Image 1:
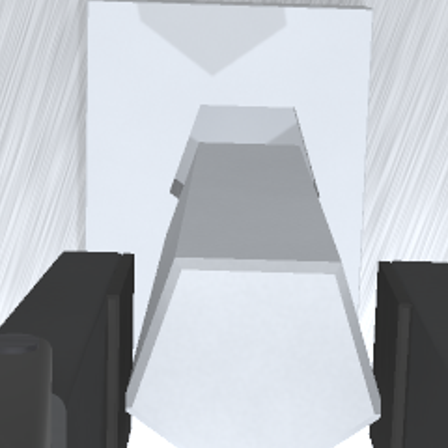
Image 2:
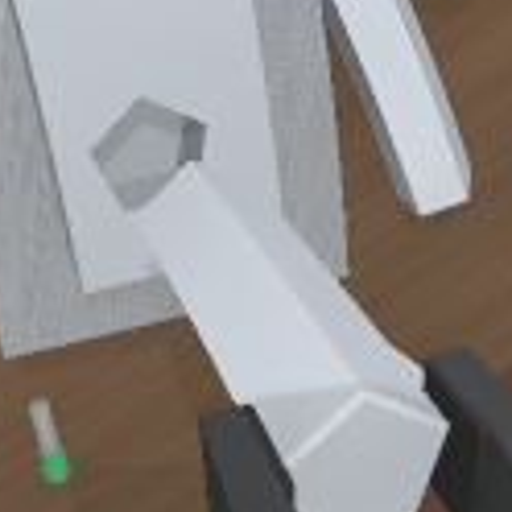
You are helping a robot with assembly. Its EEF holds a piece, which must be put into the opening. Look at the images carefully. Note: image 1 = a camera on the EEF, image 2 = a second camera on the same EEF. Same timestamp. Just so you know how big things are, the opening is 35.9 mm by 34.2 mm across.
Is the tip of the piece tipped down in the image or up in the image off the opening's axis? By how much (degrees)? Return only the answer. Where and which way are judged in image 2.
0°
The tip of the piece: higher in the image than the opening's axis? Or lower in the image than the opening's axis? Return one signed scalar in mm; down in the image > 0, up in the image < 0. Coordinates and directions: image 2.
-0.3
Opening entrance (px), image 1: (245, 170)
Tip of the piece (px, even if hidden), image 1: (246, 210)
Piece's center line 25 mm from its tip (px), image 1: (248, 235)
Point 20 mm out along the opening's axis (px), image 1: (246, 184)
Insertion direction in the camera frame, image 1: [-0.01, -0.18, 0.98]
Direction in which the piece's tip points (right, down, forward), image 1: [-0.01, -0.18, 0.98]
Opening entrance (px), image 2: (152, 156)
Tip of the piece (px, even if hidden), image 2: (198, 220)
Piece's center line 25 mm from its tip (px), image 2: (228, 263)
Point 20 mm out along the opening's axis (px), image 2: (169, 180)
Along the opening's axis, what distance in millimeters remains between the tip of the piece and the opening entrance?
Can't tell exactly from this far: probably 28 to 59 mm. A closer look would settle it.
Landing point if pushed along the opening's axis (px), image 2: (152, 155)
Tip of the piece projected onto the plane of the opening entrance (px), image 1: (245, 171)
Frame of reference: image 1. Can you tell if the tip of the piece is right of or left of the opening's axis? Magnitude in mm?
Left, 0.1 mm
